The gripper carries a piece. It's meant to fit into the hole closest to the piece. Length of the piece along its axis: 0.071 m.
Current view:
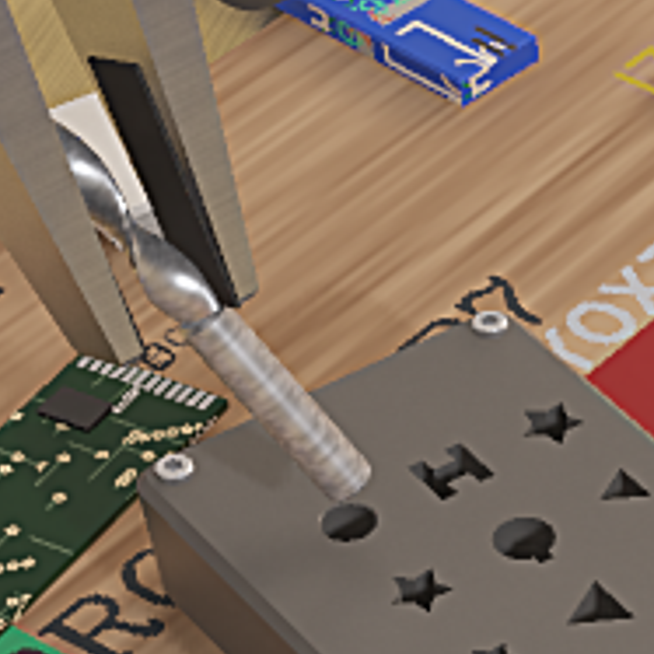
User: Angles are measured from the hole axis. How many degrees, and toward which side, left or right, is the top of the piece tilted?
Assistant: 28.5 degrees, left

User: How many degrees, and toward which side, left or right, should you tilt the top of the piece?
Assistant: 28.5 degrees, right

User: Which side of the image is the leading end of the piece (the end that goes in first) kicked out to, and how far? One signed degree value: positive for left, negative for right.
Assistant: -28.5°

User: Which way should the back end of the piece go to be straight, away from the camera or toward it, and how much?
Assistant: Toward the camera, 12.0 degrees.

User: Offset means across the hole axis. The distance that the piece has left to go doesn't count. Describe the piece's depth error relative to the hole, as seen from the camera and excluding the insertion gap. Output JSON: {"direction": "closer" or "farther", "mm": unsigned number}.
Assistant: {"direction": "closer", "mm": 2.3}

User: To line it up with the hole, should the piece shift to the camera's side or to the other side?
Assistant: the other side

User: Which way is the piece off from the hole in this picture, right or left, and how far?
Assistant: Right, 1.5 mm
